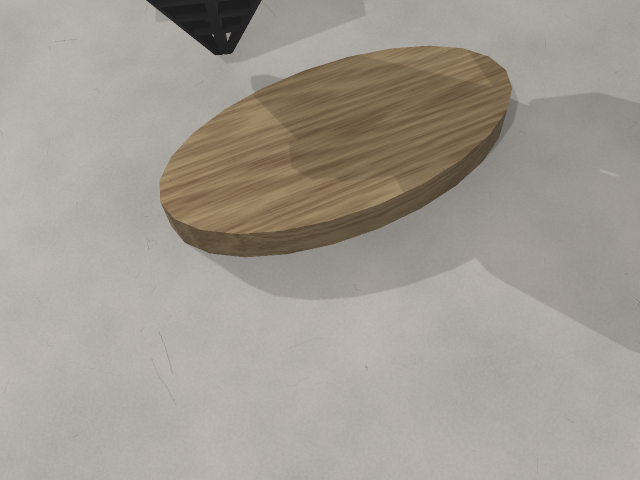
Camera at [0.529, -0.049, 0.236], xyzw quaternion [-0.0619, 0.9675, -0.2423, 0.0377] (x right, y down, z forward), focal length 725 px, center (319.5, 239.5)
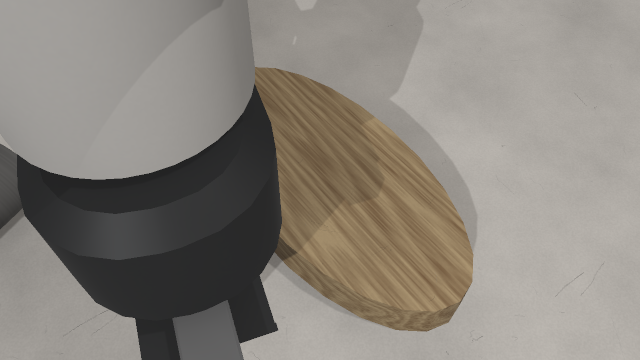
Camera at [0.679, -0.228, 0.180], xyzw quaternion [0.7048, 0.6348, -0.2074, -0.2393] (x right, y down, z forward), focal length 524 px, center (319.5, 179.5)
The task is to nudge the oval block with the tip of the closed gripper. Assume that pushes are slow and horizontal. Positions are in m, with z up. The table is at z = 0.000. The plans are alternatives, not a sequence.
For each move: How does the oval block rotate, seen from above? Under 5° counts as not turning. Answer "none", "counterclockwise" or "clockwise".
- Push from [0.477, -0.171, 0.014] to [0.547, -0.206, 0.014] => none
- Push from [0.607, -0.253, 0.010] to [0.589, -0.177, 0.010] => counterclockwise
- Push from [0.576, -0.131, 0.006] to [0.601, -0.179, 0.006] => clockwise
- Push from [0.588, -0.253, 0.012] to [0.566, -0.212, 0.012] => counterclockwise
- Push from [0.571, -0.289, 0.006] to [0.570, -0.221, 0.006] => counterclockwise
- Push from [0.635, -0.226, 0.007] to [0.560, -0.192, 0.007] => counterclockwise
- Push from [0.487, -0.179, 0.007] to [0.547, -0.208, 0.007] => none
